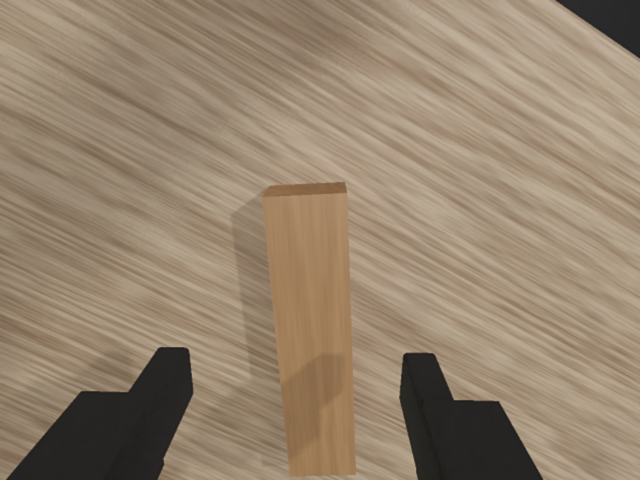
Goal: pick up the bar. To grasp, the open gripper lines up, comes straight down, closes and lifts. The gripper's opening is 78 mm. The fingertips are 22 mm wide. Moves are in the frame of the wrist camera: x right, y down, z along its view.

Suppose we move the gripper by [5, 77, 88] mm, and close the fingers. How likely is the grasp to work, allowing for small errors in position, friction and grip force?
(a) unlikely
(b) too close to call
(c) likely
c
